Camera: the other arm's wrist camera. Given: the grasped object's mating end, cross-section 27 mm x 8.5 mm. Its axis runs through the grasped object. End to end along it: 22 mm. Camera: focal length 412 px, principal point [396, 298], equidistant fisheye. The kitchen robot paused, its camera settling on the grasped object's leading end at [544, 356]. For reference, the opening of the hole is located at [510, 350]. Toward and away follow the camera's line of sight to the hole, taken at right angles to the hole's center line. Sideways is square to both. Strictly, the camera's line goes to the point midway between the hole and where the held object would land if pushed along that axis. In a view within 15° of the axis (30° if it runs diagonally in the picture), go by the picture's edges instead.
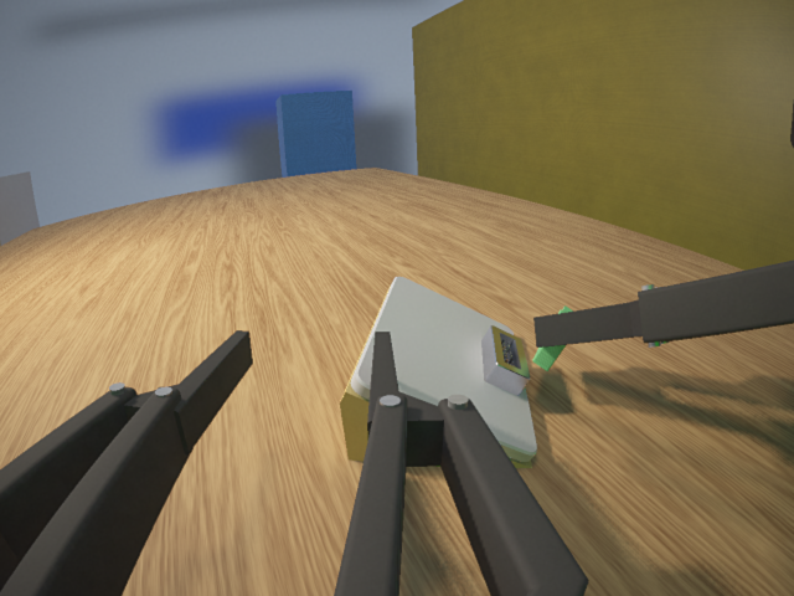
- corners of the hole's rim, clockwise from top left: [499, 332], [514, 339], [521, 370], [504, 362]
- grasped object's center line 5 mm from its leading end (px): [550, 348]
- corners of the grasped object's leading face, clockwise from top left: [541, 342], [555, 352], [547, 372], [531, 361]
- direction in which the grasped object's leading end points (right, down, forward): [-0.40, 0.82, 0.42]
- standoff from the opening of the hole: 4.0 mm
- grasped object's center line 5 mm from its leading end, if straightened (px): [550, 348]
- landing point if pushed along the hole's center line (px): [539, 362]

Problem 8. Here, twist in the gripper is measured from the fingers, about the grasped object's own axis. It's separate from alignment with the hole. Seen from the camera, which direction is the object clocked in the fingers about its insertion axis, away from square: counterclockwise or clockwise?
counterclockwise

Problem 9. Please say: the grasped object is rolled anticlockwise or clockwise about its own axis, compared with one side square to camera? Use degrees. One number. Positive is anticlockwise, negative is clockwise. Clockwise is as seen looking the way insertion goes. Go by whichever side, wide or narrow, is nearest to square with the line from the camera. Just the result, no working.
4

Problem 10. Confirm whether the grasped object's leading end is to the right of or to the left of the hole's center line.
right

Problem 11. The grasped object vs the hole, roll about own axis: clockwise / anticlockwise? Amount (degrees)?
clockwise, 22 degrees

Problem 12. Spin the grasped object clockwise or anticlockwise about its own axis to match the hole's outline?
anticlockwise
